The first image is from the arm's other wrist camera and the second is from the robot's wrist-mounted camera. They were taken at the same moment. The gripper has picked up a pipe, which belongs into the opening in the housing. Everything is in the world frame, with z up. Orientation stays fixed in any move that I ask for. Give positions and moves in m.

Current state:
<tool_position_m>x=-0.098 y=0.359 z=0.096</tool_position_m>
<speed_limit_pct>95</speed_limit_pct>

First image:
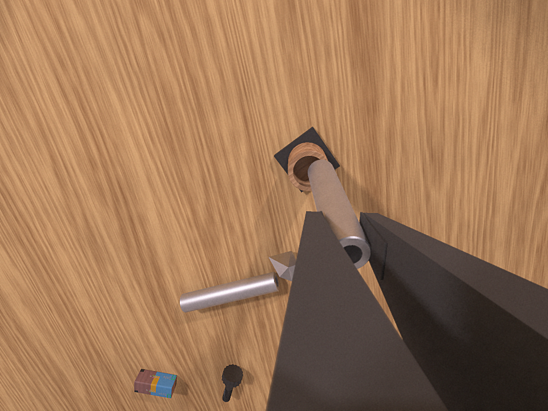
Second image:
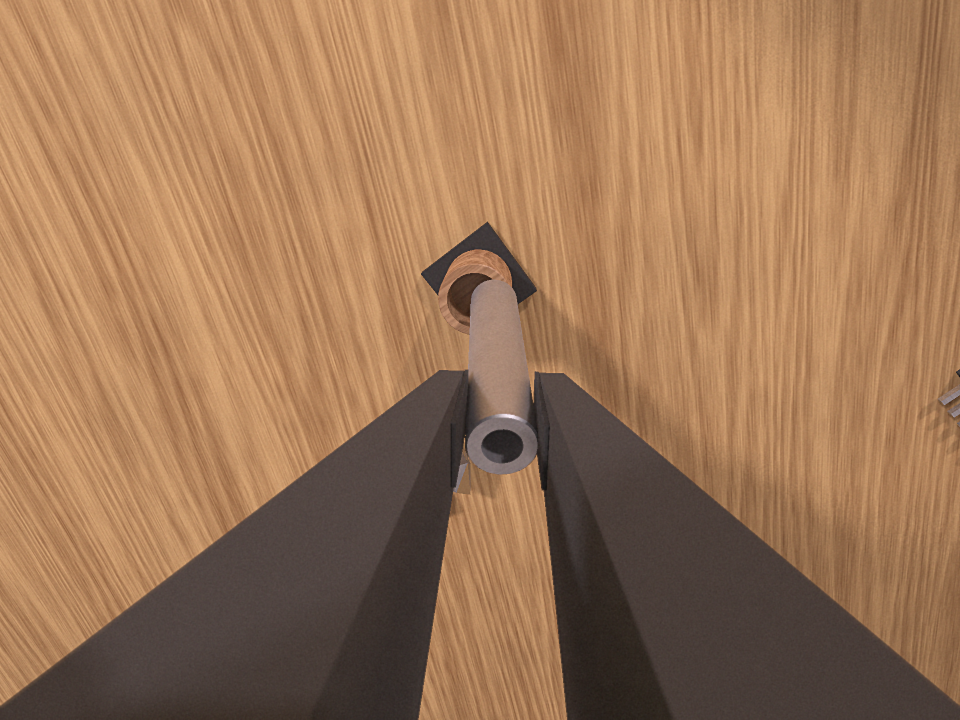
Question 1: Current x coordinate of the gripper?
-0.098
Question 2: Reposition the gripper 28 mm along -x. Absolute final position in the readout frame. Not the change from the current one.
x=-0.126 y=0.359 z=0.096
